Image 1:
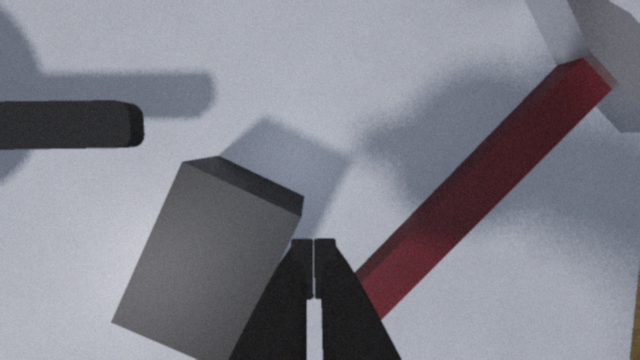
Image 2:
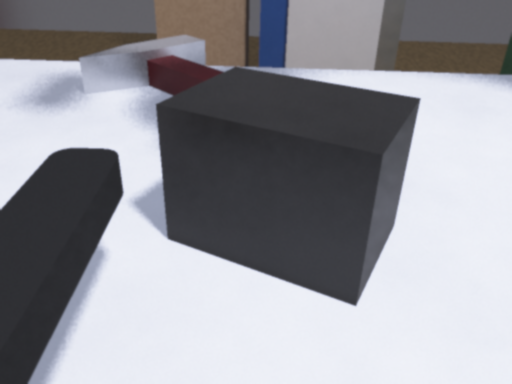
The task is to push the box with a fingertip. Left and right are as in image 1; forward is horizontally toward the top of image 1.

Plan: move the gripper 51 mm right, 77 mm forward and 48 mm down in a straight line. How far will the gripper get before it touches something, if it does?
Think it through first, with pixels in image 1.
Path of the gripper's tip: (313, 247) to (425, 47)
Height above the table: 106 mm to 59 mm
Nothing is in the way.
Answer: All the way
